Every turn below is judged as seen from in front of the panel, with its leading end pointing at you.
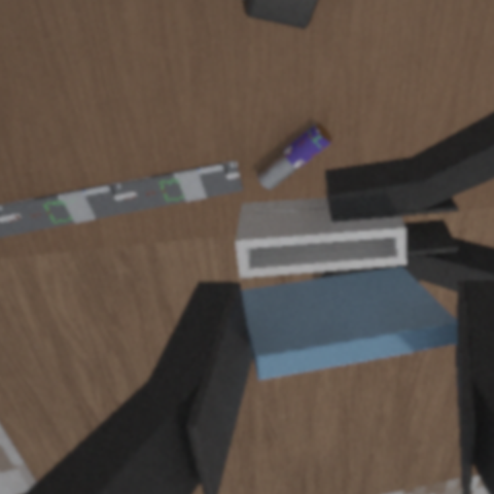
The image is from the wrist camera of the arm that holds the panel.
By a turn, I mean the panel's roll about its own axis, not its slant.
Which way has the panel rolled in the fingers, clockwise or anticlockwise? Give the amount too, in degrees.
3.3° clockwise
